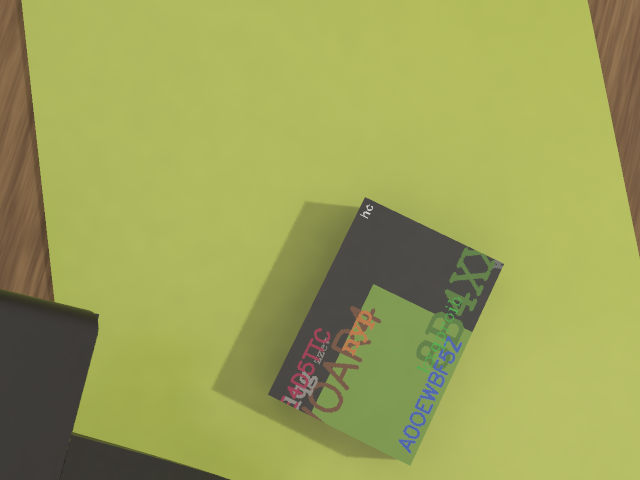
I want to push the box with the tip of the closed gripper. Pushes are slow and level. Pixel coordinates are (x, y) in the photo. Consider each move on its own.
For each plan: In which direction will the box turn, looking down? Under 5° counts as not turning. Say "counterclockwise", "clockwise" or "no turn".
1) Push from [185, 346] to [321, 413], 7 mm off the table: counterclockwise
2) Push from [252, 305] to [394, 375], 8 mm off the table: counterclockwise
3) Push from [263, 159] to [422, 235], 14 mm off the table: clockwise
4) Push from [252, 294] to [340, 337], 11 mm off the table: counterclockwise
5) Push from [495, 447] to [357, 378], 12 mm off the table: clockwise
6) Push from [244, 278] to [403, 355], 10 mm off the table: counterclockwise
